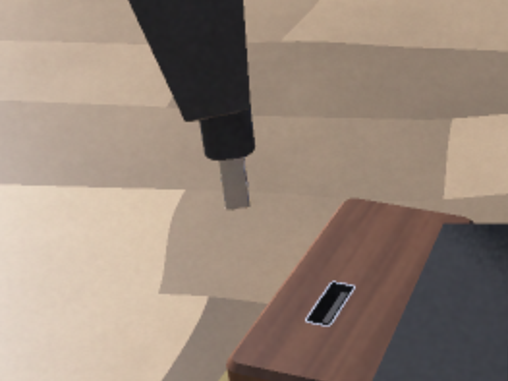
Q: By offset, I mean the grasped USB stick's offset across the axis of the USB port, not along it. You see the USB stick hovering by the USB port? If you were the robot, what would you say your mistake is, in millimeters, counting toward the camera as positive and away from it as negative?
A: -4 mm
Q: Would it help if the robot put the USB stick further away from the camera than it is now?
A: No
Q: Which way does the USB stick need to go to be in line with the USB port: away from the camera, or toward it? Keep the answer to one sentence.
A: It needs to go toward the camera.
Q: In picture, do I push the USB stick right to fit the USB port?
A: Yes
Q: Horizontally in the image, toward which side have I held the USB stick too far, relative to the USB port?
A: The left.
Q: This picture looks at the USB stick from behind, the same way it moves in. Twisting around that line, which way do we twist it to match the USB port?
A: Clockwise.
